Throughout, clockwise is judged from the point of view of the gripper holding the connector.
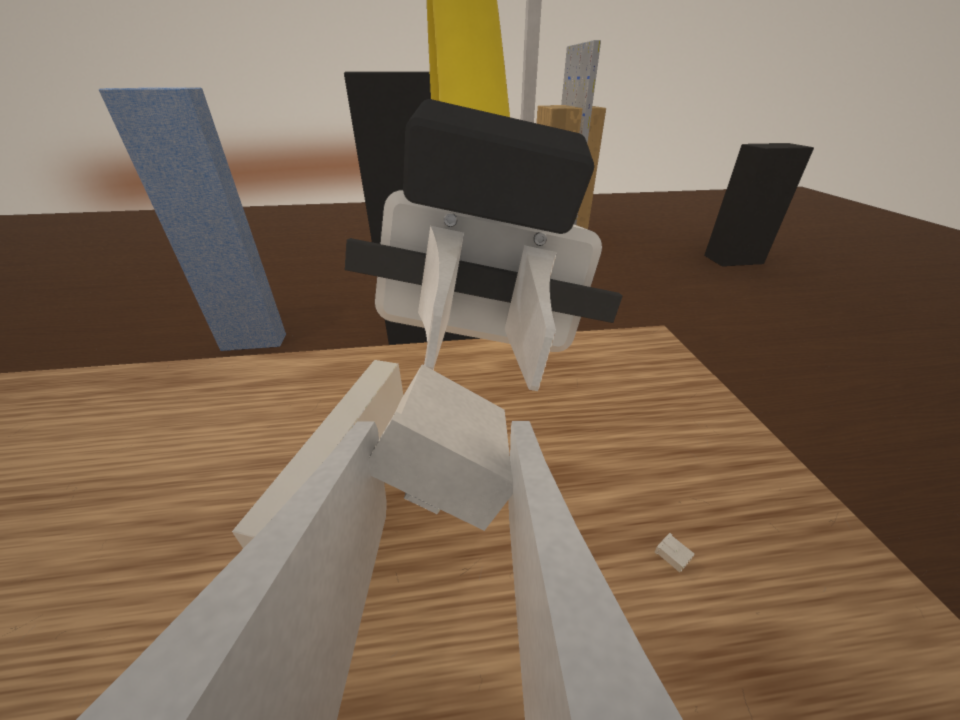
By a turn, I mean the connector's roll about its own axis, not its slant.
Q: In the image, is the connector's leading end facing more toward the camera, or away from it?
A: away
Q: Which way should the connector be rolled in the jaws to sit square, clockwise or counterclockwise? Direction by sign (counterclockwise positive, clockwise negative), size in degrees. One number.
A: +31
